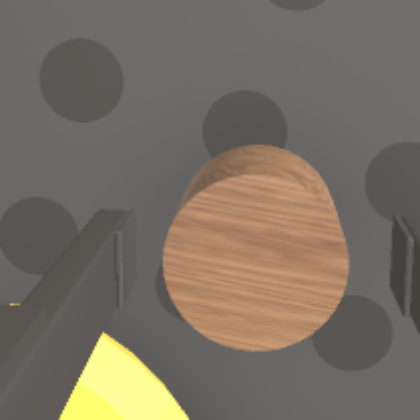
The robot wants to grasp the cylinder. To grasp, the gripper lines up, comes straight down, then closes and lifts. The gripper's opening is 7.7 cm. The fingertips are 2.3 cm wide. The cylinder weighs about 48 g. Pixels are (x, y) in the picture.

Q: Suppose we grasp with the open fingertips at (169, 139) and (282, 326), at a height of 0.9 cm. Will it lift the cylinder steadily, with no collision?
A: Yes.
